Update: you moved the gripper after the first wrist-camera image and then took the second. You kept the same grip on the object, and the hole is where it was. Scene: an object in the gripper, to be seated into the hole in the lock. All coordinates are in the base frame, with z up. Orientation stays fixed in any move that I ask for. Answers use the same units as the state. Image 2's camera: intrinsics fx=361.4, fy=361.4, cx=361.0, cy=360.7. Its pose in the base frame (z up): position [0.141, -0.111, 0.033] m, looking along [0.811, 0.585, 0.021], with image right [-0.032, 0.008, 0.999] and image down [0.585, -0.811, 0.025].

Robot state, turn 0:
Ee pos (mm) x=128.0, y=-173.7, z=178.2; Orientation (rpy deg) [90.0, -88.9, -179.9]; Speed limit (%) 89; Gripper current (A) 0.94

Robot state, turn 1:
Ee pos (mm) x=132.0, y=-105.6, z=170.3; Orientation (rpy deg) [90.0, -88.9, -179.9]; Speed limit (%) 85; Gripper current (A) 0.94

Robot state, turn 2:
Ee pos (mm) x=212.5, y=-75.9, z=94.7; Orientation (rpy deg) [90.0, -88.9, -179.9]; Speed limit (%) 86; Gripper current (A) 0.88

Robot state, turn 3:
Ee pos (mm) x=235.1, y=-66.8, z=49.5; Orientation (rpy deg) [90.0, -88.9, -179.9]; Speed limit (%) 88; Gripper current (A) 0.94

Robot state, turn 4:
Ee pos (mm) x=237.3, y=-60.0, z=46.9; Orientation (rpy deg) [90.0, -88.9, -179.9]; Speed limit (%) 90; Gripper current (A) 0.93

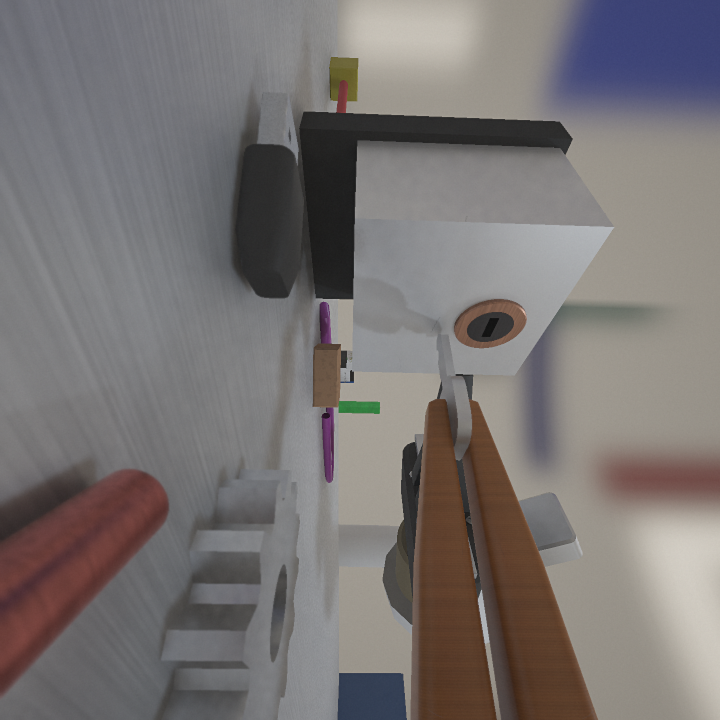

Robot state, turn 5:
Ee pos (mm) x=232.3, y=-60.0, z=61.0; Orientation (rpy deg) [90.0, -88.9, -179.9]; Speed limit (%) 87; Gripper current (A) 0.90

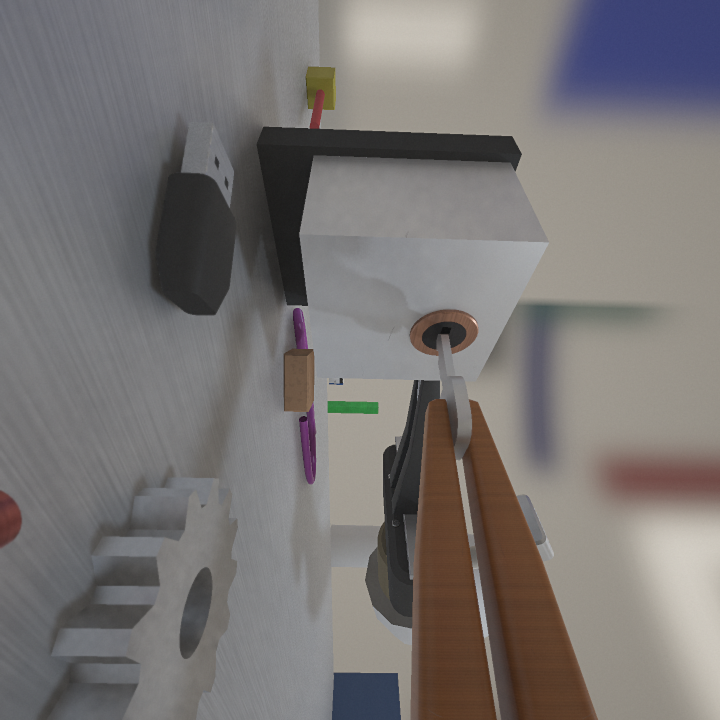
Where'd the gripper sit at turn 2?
x=212.5, y=-75.9, z=94.7

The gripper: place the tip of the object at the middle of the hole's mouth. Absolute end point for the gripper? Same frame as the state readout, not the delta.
x=232.2, y=-59.7, z=62.0

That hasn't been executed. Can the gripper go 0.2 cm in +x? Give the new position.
x=234.3, y=-60.0, z=61.0
